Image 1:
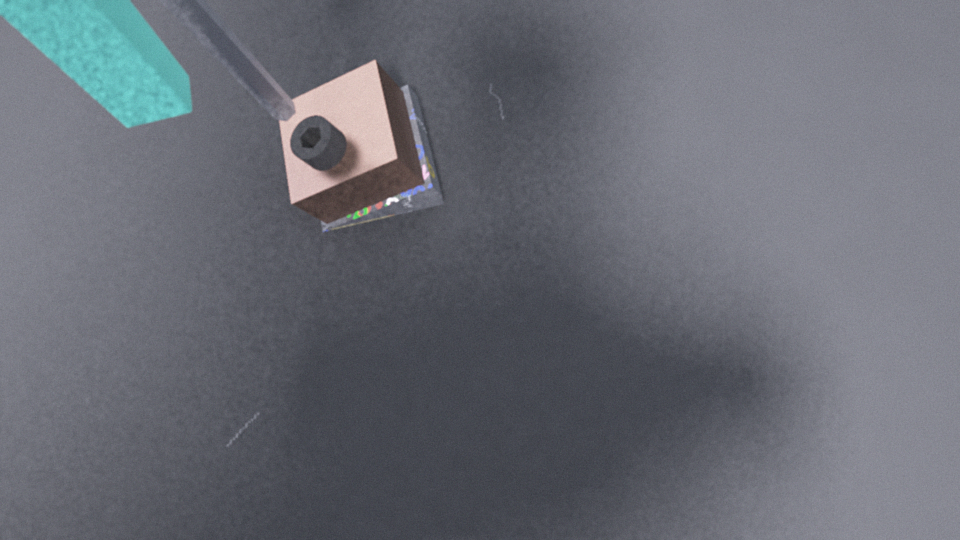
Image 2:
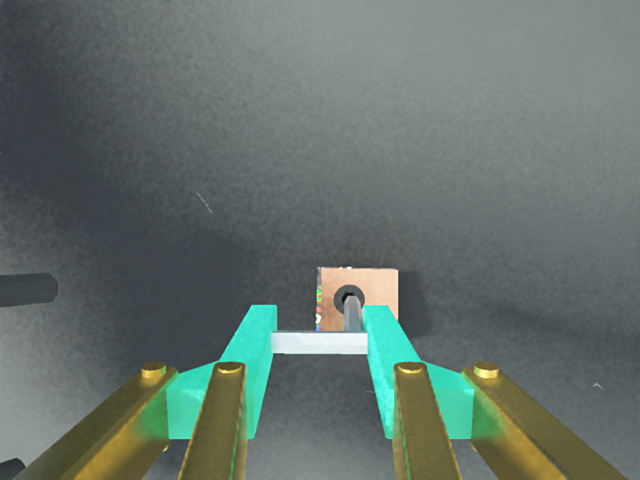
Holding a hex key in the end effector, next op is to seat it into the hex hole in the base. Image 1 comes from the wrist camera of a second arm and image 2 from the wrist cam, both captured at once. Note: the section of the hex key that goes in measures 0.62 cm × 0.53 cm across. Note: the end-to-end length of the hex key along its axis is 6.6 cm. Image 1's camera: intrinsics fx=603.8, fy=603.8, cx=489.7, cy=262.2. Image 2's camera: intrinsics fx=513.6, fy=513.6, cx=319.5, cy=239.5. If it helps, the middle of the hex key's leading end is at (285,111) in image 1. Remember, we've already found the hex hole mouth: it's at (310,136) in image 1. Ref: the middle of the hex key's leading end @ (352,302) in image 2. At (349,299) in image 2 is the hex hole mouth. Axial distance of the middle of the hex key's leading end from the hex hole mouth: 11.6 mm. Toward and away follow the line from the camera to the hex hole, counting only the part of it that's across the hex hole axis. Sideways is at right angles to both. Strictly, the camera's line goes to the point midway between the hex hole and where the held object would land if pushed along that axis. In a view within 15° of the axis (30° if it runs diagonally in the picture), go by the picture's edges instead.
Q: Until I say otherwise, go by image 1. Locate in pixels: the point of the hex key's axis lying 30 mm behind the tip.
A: (213,33)

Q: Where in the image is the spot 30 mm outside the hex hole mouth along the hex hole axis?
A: (227,73)

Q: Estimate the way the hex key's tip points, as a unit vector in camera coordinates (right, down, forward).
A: [0.16, 0.28, 0.95]

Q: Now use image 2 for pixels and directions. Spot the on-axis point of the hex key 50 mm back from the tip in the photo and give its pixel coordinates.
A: (354,331)

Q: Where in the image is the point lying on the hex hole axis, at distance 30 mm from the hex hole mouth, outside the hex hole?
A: (354,298)

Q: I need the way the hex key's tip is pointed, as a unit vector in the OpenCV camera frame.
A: [0.05, -0.04, 1.00]

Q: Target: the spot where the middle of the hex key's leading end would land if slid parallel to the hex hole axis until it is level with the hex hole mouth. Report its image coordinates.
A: (350,302)

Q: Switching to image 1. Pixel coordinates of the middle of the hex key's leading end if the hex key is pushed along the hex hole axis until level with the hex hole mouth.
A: (313,133)

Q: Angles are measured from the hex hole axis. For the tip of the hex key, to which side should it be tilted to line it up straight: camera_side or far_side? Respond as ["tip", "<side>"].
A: ["tip", "camera_side"]

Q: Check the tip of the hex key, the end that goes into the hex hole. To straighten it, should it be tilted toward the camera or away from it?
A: Toward the camera

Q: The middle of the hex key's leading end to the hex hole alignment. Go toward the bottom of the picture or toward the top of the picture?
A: Down

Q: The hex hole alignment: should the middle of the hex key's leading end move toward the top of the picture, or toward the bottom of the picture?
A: Down

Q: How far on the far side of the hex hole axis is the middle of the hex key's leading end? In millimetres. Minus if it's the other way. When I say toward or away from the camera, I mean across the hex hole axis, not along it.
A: 0

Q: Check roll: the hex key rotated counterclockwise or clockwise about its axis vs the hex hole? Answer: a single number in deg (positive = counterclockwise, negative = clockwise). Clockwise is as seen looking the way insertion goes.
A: +1
